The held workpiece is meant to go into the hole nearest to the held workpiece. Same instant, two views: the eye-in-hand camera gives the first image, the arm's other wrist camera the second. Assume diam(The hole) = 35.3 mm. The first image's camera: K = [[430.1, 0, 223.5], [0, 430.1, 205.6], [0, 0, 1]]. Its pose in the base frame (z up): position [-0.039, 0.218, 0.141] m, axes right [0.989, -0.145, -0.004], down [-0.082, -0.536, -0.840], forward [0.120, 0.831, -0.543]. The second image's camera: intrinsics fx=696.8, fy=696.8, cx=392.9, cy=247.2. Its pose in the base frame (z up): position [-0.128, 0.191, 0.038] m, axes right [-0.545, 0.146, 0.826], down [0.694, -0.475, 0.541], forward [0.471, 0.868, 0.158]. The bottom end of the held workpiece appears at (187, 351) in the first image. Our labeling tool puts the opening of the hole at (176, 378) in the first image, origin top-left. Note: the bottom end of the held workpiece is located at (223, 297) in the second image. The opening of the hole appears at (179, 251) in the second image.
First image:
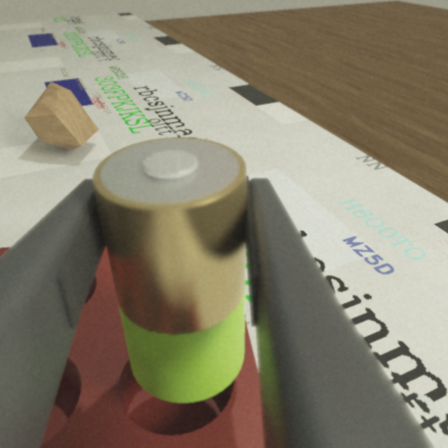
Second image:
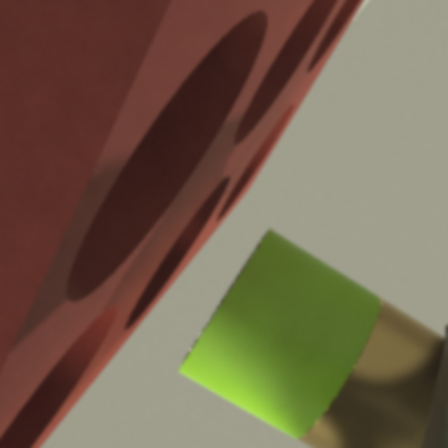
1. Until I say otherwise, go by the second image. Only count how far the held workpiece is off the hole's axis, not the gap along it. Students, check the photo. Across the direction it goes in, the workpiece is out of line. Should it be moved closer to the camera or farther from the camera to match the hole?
Closer
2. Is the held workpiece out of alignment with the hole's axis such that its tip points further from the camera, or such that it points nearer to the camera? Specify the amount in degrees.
0 degrees
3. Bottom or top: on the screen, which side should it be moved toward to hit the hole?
top
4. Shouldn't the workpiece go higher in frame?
Yes
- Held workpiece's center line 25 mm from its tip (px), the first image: (181, 289)
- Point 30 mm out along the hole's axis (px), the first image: (169, 309)
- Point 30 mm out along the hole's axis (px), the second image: (310, 332)
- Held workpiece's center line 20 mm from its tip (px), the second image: (309, 348)
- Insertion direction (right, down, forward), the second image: [-0.83, -0.54, -0.16]
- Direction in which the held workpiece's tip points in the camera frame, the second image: [-0.83, -0.53, -0.16]
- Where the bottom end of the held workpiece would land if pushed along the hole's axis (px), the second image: (171, 265)
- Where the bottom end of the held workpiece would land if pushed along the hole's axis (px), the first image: (189, 376)
